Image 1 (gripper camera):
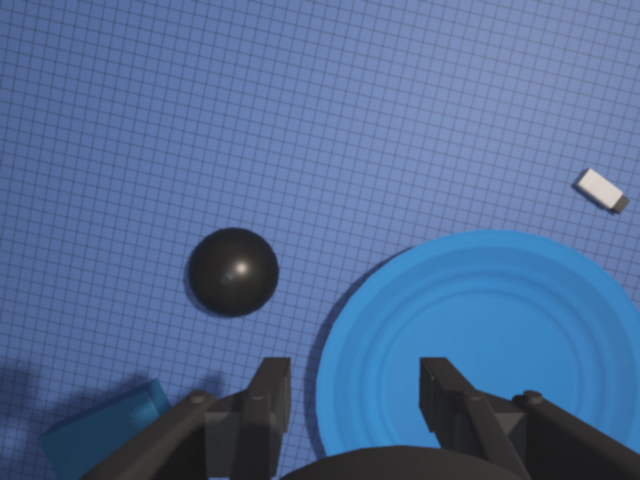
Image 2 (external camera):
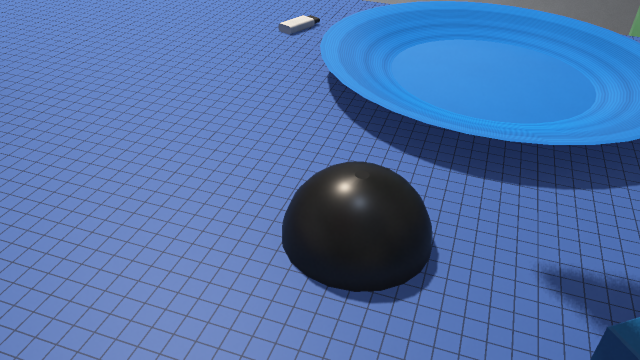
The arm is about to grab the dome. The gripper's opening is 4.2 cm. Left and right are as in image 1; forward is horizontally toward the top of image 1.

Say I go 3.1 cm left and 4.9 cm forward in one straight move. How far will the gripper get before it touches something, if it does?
All the way
